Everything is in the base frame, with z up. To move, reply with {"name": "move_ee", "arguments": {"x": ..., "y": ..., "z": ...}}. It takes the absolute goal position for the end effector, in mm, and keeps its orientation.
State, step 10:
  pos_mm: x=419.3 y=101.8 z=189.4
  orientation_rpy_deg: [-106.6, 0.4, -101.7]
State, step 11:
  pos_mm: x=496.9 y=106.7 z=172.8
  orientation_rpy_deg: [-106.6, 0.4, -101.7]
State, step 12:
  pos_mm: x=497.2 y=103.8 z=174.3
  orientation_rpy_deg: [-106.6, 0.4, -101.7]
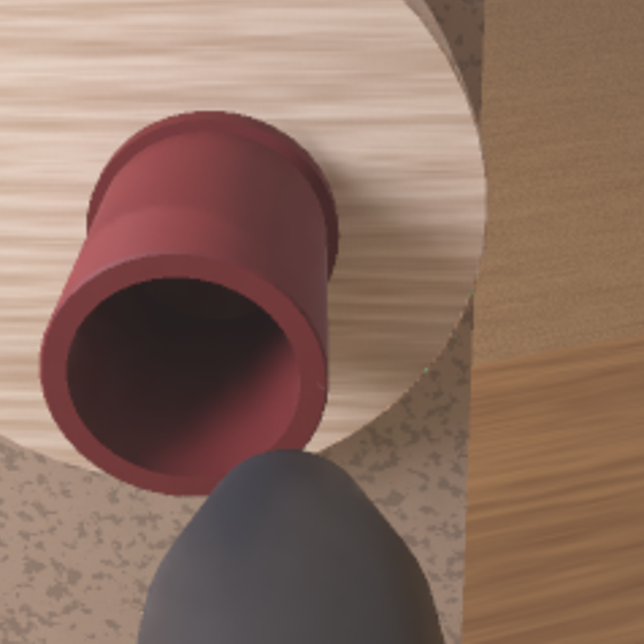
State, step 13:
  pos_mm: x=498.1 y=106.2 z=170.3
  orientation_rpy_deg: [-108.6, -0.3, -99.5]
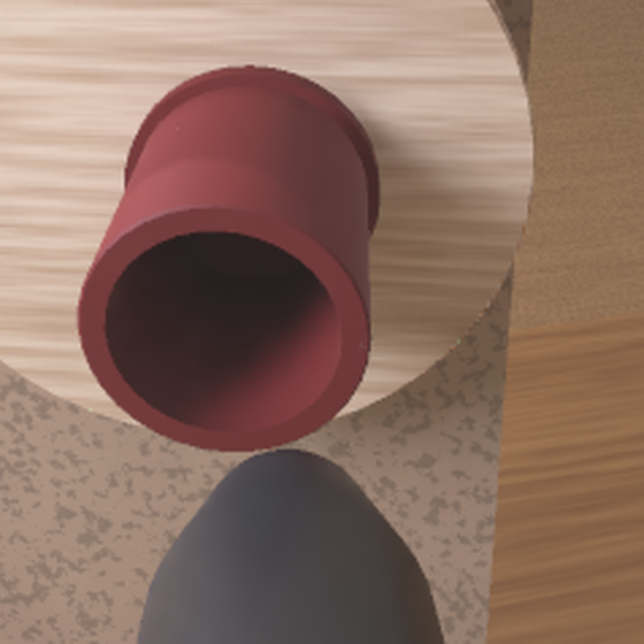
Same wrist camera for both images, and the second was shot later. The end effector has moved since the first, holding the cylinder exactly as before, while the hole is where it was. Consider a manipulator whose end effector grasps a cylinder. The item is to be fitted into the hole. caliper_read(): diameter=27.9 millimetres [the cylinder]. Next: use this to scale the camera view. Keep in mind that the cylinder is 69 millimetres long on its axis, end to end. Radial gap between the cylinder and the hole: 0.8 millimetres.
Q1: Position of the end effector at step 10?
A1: x=419.3 y=101.8 z=189.4
